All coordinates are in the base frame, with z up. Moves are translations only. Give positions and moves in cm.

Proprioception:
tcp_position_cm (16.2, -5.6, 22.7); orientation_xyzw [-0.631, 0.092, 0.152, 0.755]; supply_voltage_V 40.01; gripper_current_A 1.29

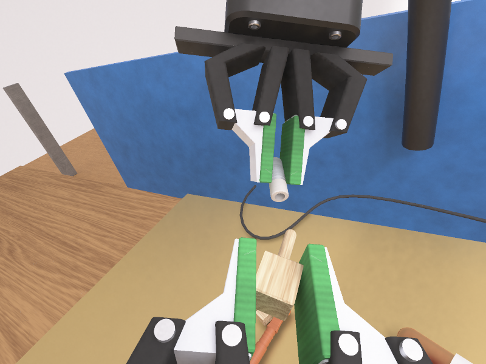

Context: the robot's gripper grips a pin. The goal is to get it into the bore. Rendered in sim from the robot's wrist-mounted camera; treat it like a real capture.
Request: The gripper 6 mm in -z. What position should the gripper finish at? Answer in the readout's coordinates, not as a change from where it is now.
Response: (16.2, -5.6, 22.1)
